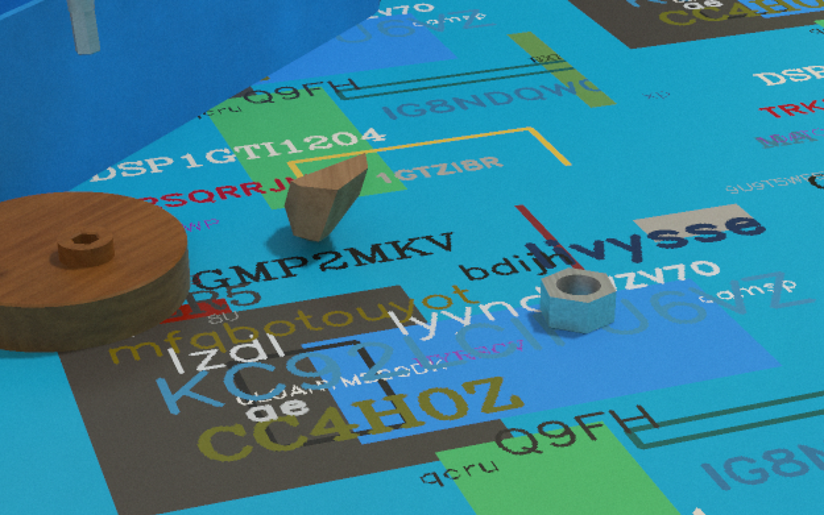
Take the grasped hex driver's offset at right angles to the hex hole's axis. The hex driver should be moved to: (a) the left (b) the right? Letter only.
a

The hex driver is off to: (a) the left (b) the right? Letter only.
b
